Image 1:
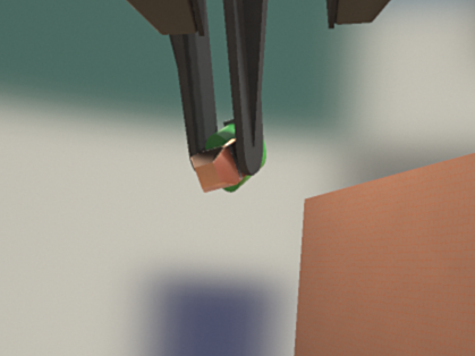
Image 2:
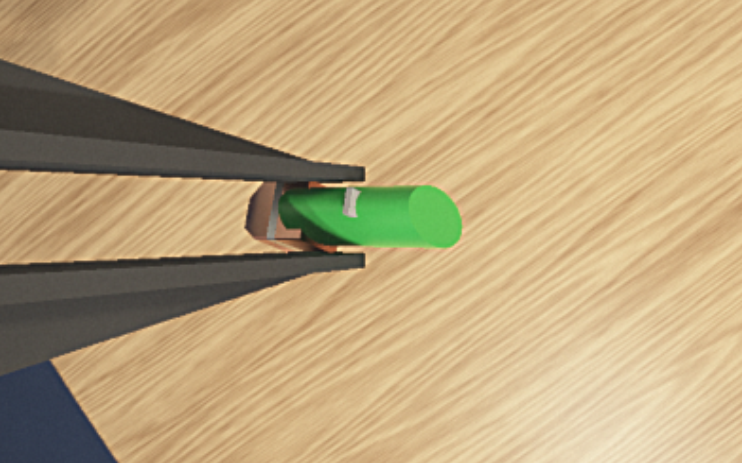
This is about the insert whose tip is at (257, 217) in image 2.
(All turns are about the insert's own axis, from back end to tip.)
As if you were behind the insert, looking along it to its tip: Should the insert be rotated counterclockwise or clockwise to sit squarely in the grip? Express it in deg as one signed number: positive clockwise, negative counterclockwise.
-15

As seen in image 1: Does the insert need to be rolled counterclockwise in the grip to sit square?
no

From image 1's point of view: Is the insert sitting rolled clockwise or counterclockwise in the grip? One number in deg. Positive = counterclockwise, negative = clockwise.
15
